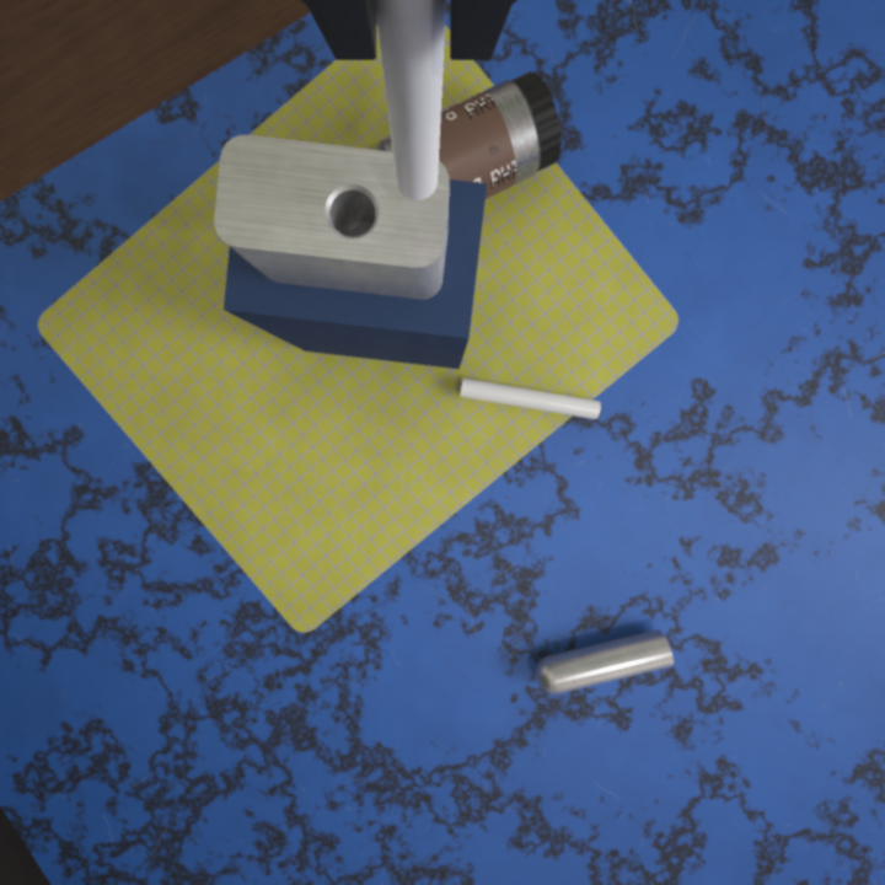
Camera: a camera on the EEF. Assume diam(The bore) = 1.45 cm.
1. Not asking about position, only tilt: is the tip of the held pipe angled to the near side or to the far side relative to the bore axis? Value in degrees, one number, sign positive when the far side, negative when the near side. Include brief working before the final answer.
Tip at x=416, y=179
50 mm back along its center line: x=411, y=38
If it were straight, that would be at x=402, y=42
The difference has a component of 1.2 px to the far side
At about 5.9 px/mm, that's 1.2 / 5.9 = 0.2 mm
Its rear end leans asin(0.2 / 50) = 0° that way
So: 0
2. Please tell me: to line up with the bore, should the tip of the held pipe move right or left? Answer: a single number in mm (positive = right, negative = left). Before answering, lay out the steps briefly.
Tip at x=416, y=179, bore at x=351, y=211
Gap along the axis ≈ 18.9 mm
Pushed straight in, it lands at x=419, y=208
Its miss has a component of 66.5 px right
Scale that way ≈ 3.21 px/mm
Offset = 66.5 / 3.21 = 20.7 mm
So: -20.7
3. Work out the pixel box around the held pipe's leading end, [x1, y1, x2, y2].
[396, 158, 437, 200]
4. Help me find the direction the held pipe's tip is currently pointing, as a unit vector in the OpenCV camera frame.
[-0.03, -0.03, 1.00]
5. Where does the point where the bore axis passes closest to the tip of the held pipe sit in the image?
x=339, y=183
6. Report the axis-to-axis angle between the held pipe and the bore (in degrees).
2°
